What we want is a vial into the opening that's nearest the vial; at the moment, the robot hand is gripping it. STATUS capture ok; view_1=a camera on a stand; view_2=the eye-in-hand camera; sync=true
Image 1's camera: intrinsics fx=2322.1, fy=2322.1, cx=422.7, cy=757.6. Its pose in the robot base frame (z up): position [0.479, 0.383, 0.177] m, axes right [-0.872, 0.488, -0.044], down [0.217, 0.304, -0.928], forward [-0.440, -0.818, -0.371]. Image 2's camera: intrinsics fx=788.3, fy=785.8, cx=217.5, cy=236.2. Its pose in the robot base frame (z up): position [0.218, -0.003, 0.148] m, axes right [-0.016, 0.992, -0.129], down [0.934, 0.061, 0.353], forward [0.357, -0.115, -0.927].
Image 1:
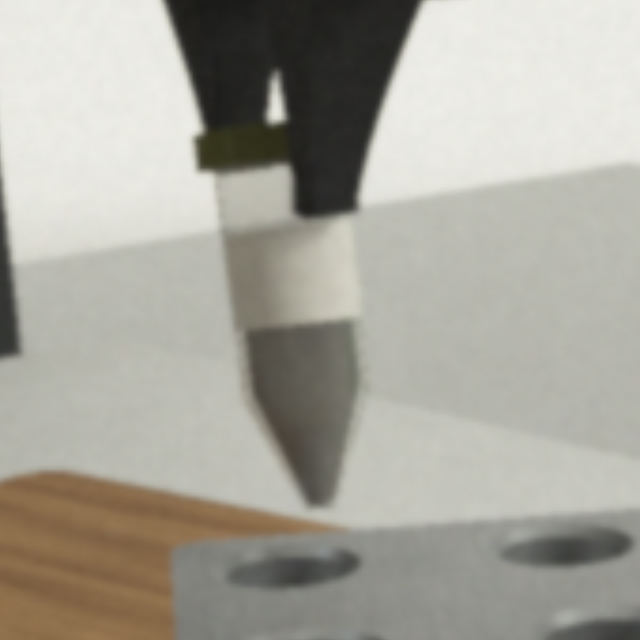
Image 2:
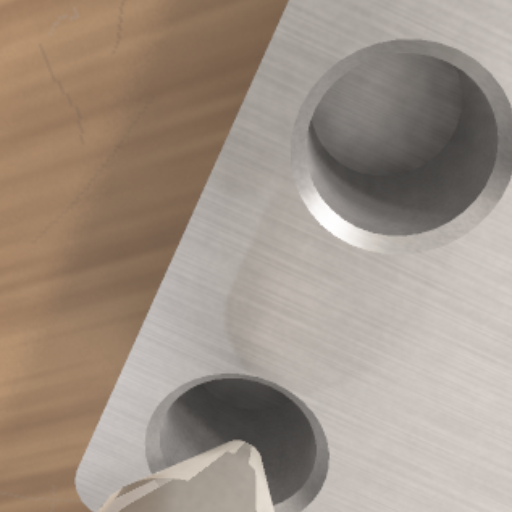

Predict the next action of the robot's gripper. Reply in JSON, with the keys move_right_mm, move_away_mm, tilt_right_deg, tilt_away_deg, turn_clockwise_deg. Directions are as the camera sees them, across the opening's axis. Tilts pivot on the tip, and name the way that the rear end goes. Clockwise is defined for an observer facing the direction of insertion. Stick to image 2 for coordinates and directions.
{"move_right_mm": -0.9, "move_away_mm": 7.5, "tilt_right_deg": 10, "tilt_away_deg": 0, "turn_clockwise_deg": 0}
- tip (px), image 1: (321, 506)
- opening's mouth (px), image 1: (287, 565)
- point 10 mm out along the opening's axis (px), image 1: (283, 516)
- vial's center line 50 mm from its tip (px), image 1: (288, 245)
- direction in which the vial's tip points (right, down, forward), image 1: [0.12, 0.97, 0.21]
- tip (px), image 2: (240, 459)
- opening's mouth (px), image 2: (235, 454)
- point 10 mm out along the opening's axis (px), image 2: (228, 495)
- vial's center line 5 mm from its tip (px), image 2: (230, 480)
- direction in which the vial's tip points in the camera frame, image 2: [0.30, -0.32, 0.90]
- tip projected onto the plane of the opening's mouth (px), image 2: (248, 415)
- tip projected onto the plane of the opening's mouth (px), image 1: (324, 561)
